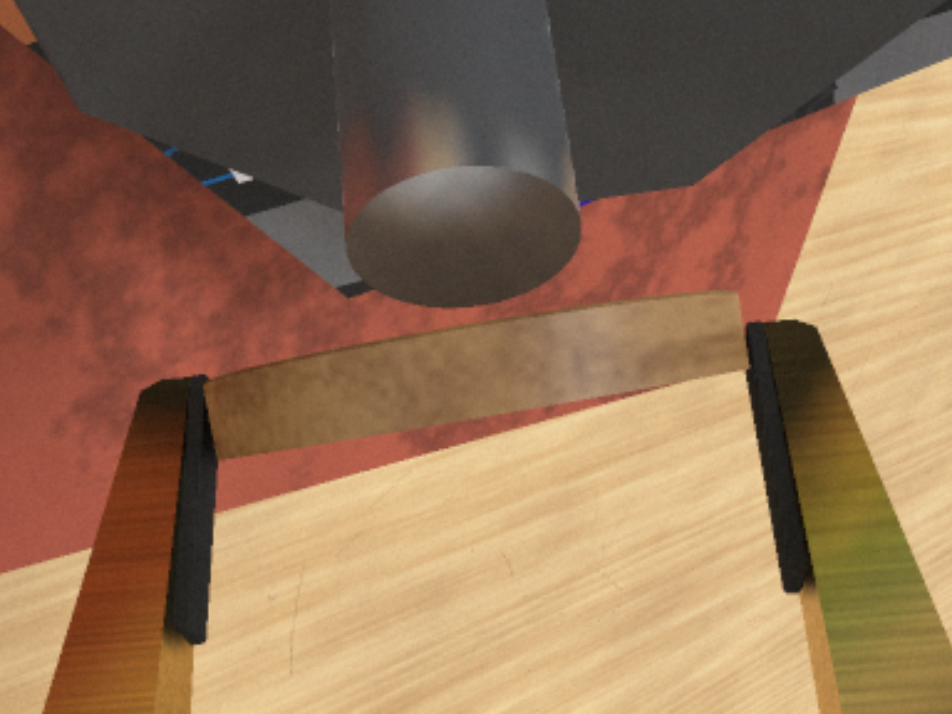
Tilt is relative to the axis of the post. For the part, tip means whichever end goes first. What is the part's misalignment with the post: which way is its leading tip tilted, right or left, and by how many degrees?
Left, 3 degrees
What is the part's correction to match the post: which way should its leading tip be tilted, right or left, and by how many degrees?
Right, 3 degrees
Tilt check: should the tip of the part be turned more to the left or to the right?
right
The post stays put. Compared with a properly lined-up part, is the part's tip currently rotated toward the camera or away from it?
The tip is rotated 28° toward the camera.
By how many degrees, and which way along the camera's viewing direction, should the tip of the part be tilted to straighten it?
28° away from the camera
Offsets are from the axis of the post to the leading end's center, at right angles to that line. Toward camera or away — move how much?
3.9 mm away from the camera.
